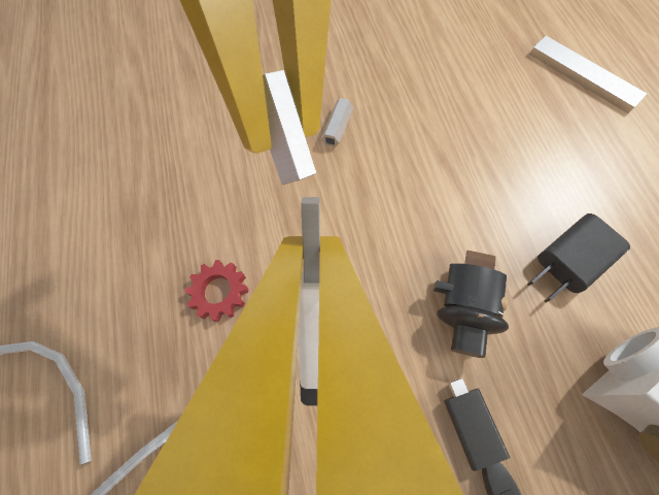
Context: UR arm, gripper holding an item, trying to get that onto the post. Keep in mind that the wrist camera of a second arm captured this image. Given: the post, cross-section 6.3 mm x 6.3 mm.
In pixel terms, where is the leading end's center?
[298, 178]
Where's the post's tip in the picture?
[310, 200]
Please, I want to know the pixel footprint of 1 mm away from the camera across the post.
1.0
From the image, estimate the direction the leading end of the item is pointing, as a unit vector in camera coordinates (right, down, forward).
[0.30, 0.91, 0.28]
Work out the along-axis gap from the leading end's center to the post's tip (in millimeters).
7.9 mm
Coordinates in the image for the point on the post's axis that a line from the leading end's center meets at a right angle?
[309, 178]
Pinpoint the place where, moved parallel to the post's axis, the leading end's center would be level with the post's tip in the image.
[299, 200]
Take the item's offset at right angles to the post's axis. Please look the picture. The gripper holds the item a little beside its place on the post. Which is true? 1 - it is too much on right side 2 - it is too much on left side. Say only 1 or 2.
2
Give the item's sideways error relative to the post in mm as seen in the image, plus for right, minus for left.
-3.8 mm
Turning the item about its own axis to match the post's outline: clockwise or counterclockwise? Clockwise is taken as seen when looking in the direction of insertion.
Counterclockwise
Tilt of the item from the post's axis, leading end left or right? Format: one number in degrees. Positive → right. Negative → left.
16
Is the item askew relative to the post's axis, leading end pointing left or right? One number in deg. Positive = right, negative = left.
16
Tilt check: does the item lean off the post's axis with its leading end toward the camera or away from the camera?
Toward
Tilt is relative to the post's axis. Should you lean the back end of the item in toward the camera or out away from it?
toward
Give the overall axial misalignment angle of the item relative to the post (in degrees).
20 deg
